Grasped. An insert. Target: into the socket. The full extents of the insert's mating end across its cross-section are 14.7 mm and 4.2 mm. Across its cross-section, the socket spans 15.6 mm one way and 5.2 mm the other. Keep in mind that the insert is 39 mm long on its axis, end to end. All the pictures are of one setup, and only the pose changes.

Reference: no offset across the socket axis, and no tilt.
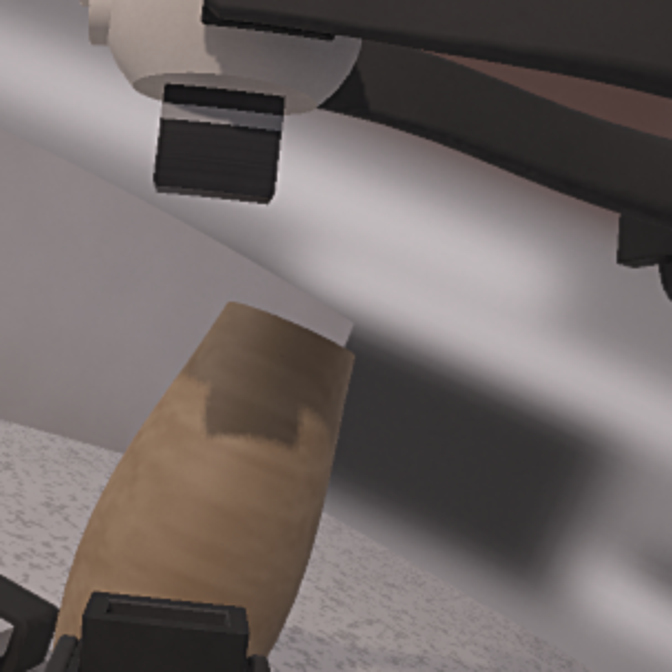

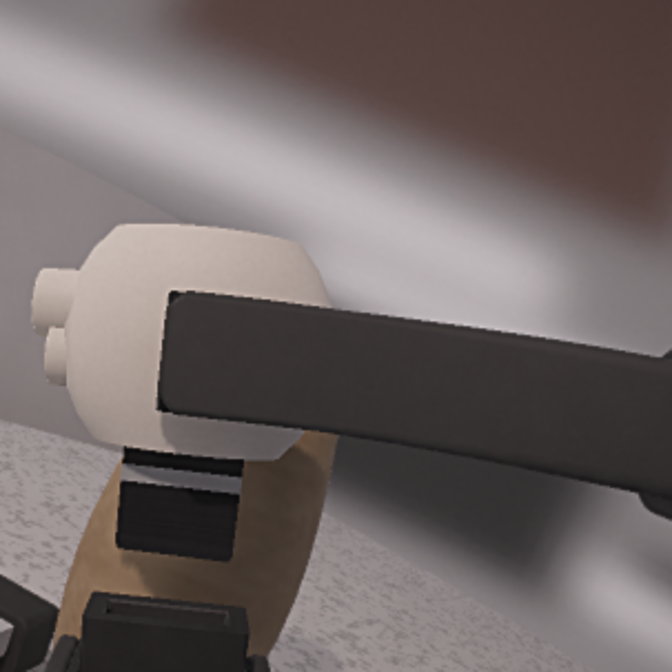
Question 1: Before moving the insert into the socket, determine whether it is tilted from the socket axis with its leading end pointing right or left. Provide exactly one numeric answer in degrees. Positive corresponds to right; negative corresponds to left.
0
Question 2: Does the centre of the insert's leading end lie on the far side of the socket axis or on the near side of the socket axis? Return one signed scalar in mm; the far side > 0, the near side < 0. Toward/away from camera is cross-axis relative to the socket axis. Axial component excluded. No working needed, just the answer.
0
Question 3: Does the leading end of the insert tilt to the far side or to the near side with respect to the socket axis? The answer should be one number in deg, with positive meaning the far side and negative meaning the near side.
0
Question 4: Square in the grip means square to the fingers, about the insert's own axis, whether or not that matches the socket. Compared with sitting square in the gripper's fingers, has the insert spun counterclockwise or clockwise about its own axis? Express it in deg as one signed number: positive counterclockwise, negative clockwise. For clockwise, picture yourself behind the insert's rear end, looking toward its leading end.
-4
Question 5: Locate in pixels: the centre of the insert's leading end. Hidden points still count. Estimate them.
(174, 551)

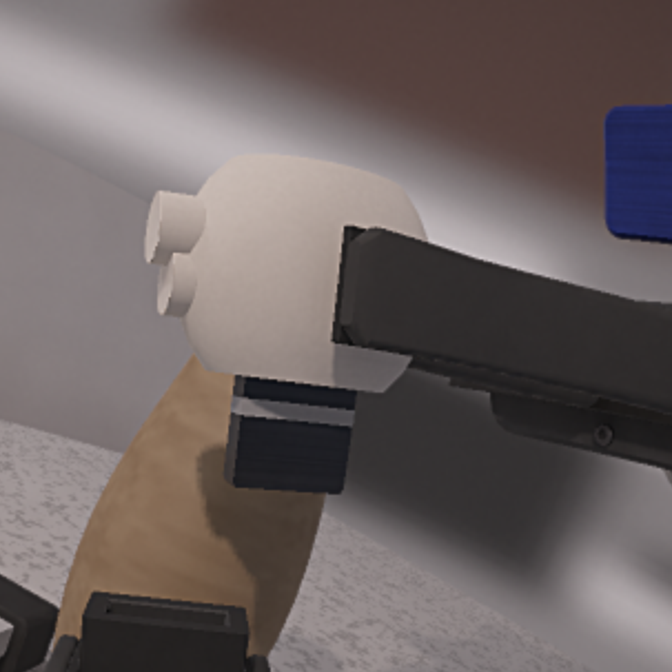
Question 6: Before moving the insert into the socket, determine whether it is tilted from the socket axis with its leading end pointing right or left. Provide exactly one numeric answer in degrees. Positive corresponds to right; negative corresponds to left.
0
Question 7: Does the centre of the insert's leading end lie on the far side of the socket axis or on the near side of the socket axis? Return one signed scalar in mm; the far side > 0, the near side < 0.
1
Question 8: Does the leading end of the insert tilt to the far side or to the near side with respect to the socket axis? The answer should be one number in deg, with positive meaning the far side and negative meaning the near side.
0
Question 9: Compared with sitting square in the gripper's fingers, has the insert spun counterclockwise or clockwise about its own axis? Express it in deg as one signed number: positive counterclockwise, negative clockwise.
-13
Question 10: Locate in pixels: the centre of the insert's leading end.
(283, 488)

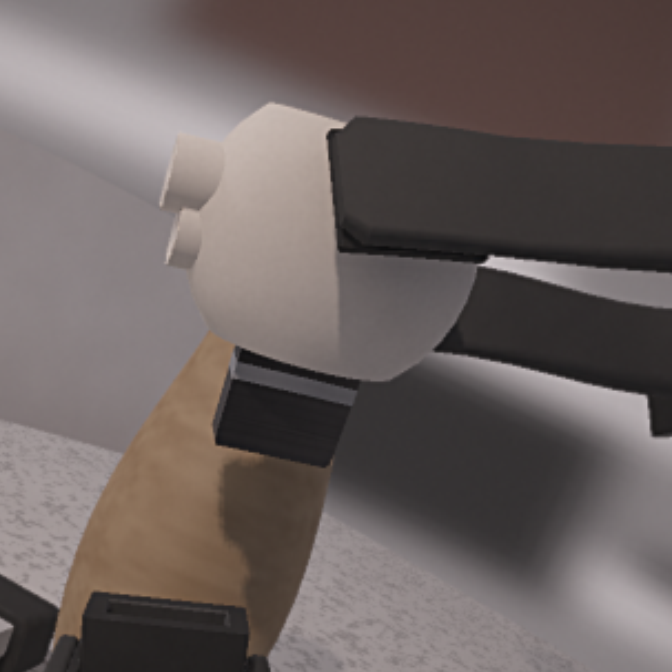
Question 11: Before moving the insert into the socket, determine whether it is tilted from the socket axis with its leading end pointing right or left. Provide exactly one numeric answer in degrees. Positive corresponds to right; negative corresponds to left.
-9
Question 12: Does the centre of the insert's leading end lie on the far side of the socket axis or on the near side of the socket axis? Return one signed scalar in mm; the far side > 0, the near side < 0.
0
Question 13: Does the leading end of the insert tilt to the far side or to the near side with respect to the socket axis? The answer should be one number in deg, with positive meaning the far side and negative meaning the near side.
18
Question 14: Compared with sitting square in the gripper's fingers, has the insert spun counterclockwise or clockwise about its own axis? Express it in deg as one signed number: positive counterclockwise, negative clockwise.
8
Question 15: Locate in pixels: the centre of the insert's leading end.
(269, 449)

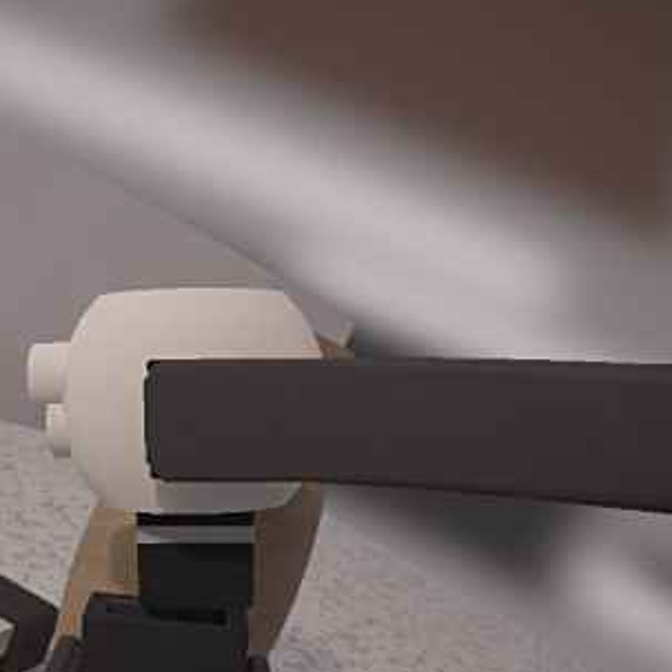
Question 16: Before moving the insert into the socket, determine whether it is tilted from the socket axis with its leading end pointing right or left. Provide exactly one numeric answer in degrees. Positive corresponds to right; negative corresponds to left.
7
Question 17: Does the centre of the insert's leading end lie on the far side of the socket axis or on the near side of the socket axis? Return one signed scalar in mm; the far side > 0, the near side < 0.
1
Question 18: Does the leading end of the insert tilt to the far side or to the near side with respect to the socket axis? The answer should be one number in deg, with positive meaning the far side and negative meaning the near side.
0
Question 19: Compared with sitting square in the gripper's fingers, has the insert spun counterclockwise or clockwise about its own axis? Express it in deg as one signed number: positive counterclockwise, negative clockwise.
5
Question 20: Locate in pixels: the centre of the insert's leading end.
(197, 603)

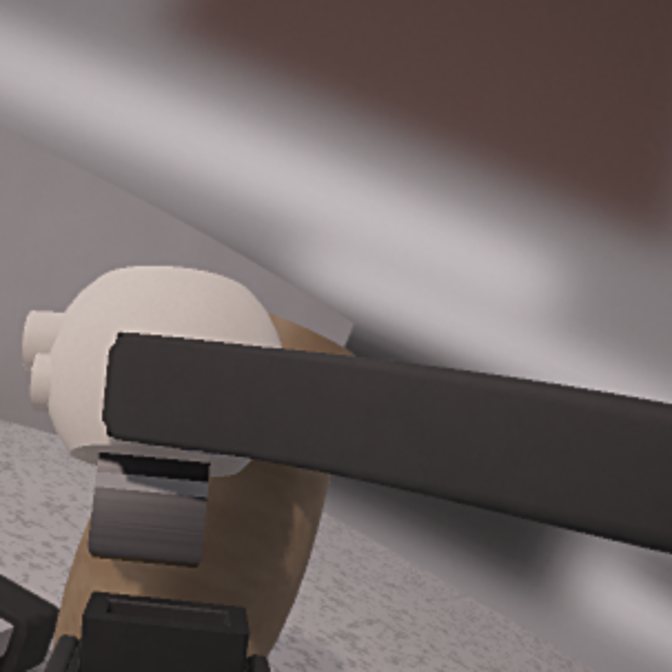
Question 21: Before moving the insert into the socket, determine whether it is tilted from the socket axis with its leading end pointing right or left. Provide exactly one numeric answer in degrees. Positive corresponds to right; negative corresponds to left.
0
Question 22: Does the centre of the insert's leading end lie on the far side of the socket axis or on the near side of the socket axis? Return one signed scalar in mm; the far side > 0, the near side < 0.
2
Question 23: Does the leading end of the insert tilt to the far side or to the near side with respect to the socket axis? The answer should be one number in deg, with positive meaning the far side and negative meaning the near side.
-24
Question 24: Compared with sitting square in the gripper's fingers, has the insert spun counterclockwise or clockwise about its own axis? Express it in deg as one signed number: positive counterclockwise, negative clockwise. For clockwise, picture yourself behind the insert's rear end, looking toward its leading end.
13
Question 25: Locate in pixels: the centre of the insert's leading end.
(144, 560)

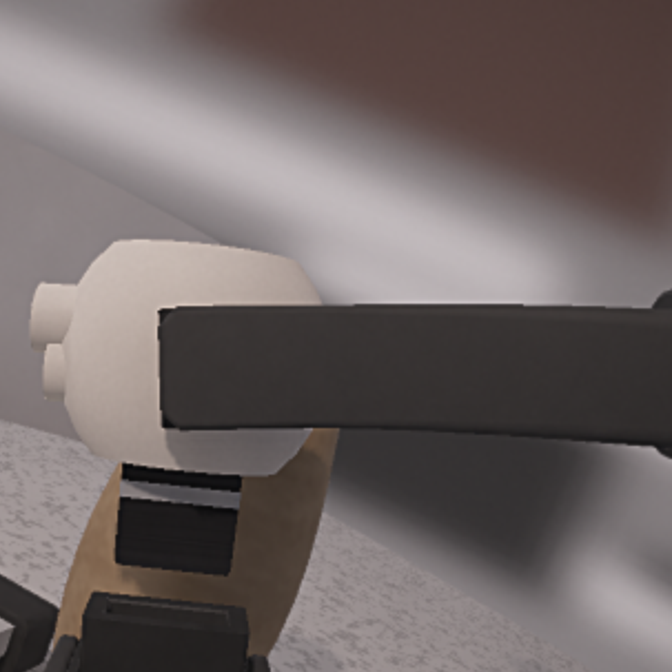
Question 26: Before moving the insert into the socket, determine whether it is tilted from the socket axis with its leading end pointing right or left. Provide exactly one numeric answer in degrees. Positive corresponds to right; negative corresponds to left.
0
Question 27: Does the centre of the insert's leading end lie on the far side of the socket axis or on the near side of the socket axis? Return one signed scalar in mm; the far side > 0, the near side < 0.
0
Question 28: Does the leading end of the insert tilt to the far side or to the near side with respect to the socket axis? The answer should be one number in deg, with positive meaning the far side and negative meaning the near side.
0
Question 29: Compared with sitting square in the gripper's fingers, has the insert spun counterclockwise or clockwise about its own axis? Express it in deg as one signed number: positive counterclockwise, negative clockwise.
0
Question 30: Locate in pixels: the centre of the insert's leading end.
(172, 566)
